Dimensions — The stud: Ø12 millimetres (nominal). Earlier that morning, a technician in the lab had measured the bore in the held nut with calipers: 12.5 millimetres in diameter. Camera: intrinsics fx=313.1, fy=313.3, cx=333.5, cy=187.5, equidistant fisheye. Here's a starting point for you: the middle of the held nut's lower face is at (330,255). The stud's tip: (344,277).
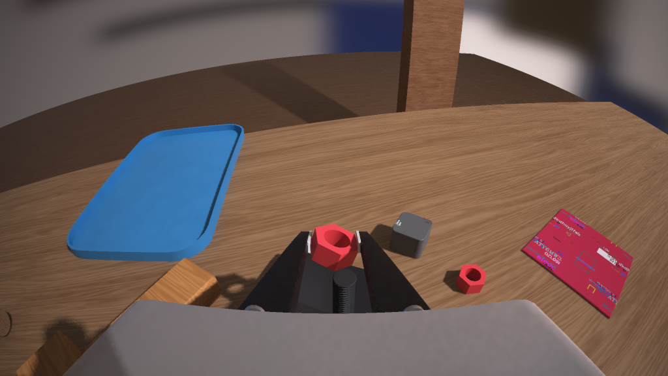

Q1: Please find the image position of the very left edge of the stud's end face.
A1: (332,277)

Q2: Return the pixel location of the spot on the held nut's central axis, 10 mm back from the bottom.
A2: (337,238)

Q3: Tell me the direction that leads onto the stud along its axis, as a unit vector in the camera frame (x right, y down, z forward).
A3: [0.00, 0.82, 0.57]

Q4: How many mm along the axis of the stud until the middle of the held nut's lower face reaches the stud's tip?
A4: 11.3 mm

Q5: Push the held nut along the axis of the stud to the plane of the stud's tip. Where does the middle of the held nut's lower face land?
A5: (330,270)

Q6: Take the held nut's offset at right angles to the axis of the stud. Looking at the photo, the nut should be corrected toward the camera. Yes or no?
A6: Yes

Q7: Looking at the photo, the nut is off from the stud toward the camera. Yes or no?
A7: No

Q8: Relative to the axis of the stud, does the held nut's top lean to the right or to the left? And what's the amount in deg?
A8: 17° right

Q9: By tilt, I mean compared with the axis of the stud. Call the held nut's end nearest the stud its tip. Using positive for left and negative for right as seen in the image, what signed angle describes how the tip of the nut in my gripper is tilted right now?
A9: 17°

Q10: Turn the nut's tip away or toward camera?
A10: away

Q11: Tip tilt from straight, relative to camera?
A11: 7° toward the camera.

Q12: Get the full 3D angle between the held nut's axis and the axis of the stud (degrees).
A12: 19
